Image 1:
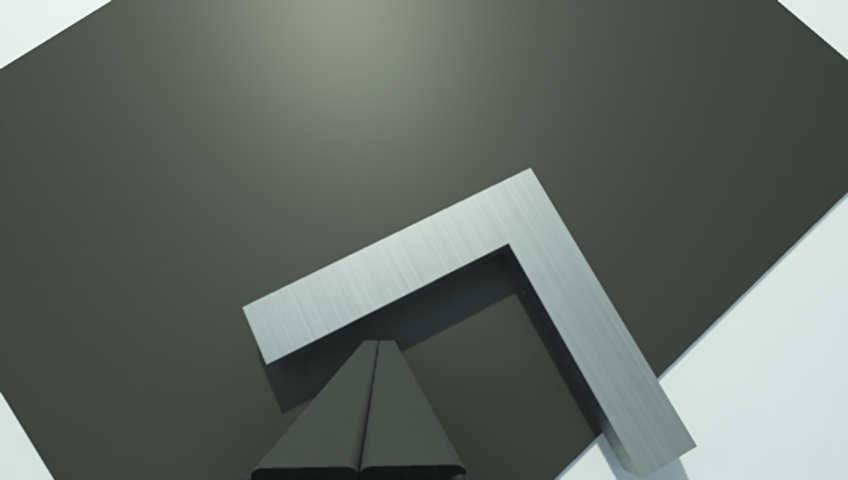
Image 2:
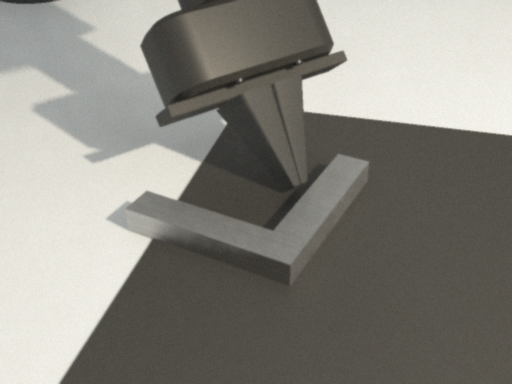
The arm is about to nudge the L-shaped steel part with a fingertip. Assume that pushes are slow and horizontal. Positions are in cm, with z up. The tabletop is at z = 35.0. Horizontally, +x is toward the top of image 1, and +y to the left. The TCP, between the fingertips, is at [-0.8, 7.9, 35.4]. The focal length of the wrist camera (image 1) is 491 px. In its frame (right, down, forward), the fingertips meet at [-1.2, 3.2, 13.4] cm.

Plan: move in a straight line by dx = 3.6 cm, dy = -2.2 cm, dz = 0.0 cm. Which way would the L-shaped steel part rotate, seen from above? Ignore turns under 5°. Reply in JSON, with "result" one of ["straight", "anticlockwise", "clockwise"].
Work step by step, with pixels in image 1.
The push goes from [380, 355] to [456, 228].
In image 1, it goes mostly up.
The center of mass is at [484, 297].
The push's line passes left of the center of mass.
Pushing up, left of the center of mass, turns it clockwise.
Answer: {"result": "clockwise"}
